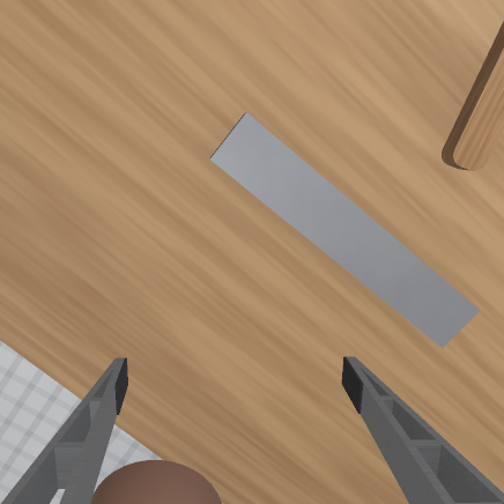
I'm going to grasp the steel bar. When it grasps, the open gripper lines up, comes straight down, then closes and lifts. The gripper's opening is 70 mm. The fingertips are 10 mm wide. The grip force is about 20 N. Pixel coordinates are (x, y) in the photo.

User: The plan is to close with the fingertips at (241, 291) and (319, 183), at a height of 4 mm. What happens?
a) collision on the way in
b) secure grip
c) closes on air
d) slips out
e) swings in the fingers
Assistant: a
